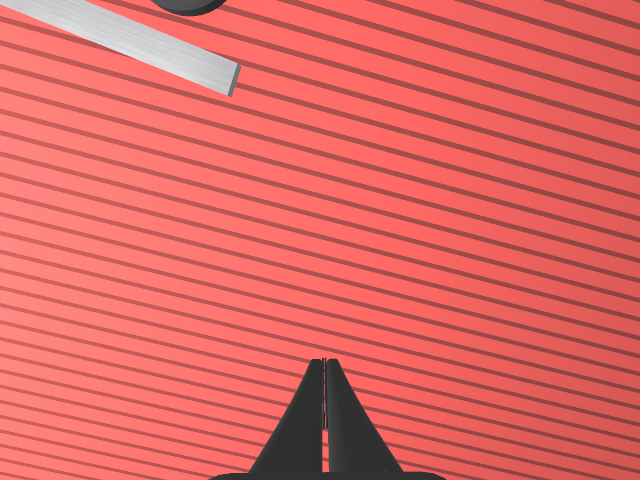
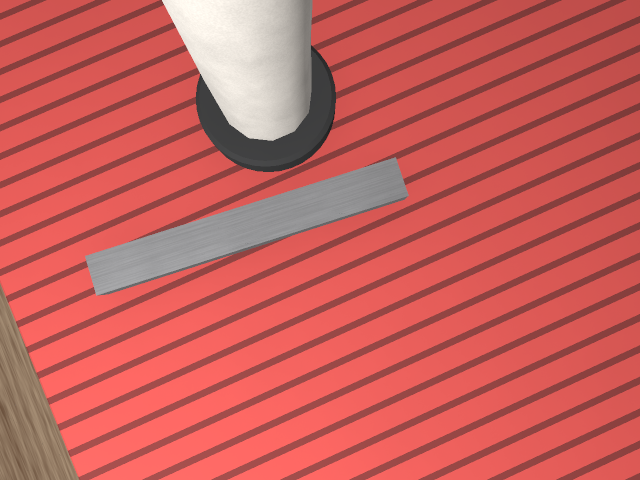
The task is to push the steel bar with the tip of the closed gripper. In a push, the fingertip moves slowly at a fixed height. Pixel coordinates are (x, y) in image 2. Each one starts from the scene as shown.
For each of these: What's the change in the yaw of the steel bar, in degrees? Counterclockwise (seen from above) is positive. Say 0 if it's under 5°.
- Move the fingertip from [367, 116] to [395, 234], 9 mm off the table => -23
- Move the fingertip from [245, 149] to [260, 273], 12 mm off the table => -21
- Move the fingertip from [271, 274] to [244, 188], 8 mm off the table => 23
